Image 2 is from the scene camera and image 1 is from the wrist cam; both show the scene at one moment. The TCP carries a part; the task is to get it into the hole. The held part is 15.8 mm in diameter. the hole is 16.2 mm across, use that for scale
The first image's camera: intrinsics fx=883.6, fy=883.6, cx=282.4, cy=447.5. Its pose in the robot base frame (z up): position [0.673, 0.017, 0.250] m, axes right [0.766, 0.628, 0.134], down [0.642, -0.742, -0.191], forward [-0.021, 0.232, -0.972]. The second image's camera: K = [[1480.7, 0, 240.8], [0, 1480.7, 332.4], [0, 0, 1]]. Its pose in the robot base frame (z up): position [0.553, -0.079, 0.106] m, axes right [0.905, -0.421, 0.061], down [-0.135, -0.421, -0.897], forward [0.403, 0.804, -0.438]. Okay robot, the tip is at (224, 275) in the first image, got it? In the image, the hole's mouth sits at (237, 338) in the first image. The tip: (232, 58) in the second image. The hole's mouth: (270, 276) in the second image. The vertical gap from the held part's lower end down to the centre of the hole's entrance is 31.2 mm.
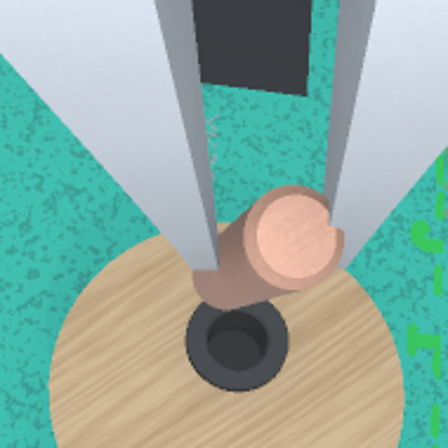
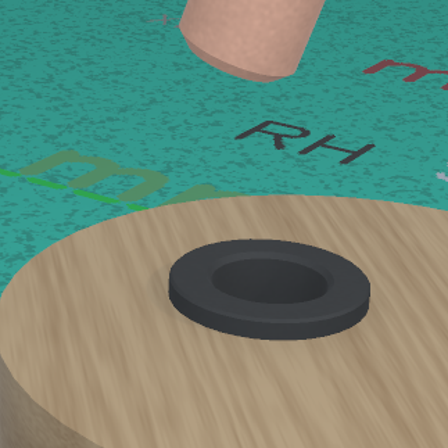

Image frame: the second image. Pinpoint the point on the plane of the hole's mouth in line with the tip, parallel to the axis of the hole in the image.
(219, 282)

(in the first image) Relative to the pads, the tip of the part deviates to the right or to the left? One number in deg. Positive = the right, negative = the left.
-11

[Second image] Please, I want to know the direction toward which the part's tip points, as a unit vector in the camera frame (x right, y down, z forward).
[-0.36, 0.81, 0.46]

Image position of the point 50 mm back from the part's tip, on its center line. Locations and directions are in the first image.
(265, 253)

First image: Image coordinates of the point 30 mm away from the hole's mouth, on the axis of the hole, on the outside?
(248, 299)

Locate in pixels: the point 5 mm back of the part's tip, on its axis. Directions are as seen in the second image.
(247, 22)

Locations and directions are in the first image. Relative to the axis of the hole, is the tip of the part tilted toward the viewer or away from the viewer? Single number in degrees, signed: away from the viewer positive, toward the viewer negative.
16

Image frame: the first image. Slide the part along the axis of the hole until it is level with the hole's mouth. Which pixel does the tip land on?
(216, 320)

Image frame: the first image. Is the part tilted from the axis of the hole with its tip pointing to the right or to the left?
left

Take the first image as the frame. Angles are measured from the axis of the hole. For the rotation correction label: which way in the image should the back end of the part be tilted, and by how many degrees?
Left, 8°

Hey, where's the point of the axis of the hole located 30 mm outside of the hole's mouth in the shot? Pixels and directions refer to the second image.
(286, 64)

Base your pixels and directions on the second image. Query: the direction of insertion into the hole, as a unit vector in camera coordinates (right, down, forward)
[-0.06, 0.90, 0.44]

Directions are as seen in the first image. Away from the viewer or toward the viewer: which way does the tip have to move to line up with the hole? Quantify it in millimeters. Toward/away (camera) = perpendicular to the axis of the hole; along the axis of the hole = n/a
toward, 3.7 mm

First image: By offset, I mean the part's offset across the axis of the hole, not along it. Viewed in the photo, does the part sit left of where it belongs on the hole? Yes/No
Yes

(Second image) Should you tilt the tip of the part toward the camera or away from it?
toward

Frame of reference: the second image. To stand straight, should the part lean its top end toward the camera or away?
away
